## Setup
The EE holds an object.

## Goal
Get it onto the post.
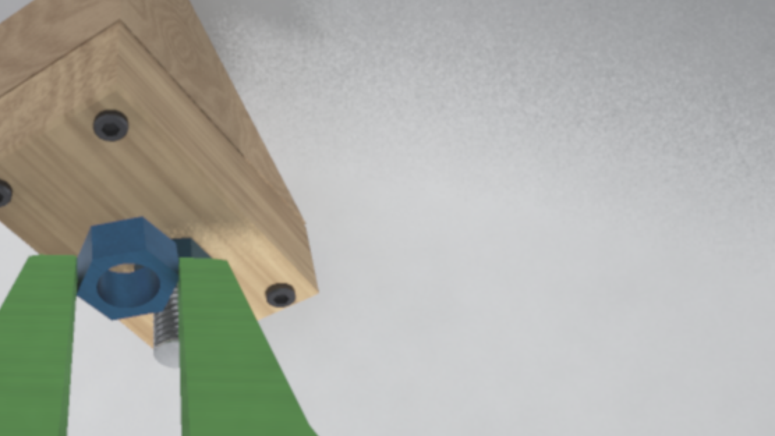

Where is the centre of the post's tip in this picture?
(176,355)
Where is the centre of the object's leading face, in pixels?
(125,251)
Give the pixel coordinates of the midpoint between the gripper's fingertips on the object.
(127,267)
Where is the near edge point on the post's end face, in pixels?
(177,341)
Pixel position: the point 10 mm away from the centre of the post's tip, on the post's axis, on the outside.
(178,409)
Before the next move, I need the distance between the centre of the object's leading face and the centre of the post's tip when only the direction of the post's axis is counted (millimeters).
1.9 mm
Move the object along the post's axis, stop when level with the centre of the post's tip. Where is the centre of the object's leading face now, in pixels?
(125,241)
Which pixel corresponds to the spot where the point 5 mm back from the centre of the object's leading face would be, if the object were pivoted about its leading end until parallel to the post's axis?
(124,277)
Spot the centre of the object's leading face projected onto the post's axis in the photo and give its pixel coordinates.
(177,365)
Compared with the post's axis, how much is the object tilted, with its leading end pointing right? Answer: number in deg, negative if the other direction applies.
-5
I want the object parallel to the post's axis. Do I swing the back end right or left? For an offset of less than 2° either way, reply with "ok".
left
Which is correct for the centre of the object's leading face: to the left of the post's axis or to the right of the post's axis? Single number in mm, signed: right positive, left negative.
-7.8
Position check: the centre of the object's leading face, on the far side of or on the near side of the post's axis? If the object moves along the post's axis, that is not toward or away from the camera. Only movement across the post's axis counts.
near side
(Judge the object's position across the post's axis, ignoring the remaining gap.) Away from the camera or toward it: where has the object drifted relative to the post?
Toward it
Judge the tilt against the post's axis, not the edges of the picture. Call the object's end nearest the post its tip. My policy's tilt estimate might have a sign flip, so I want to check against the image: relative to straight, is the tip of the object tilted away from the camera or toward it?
The tip is tilted away from the camera.
